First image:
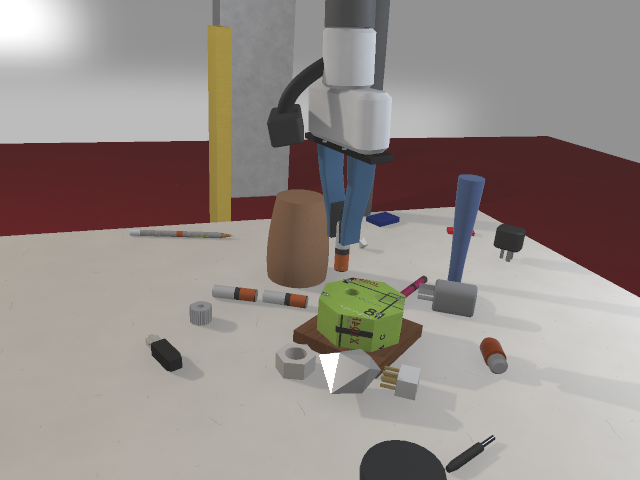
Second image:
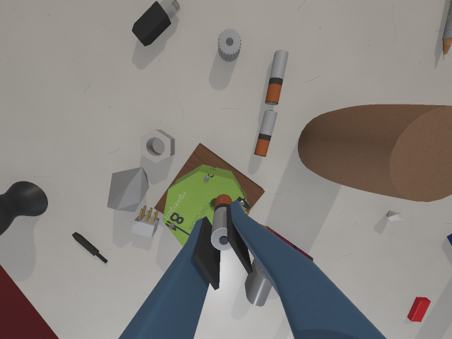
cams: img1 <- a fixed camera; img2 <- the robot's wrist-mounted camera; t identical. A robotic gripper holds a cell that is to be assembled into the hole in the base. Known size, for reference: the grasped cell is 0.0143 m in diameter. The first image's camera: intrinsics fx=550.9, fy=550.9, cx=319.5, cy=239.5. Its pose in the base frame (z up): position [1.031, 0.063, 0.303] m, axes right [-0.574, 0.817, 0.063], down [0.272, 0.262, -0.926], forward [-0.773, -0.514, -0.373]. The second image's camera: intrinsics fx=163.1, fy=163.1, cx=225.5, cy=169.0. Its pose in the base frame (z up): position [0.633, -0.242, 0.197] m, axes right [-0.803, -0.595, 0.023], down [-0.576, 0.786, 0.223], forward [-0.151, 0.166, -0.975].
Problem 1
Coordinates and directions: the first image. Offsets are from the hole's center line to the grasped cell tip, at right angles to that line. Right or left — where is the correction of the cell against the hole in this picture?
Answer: Right
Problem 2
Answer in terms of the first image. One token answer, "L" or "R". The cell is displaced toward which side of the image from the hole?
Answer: L
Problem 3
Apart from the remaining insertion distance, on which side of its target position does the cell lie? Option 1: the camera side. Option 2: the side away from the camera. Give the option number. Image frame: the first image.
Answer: 2
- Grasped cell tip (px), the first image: [341, 269]
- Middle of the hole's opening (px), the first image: [352, 291]
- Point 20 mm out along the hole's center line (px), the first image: [353, 273]
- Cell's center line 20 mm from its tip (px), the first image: [342, 250]
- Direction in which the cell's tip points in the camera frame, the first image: [-0.05, 0.92, 0.38]
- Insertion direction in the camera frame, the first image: [-0.06, 0.93, 0.37]
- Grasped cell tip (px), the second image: [223, 202]
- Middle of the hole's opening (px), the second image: [217, 204]
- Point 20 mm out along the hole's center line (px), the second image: [216, 215]
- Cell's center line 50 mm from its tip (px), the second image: [223, 239]
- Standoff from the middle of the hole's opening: 21.6 mm
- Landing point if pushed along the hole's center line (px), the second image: [223, 192]
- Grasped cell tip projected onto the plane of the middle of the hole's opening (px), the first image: [339, 288]
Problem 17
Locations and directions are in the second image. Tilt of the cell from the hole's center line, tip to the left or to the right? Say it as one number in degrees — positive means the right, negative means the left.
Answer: 0
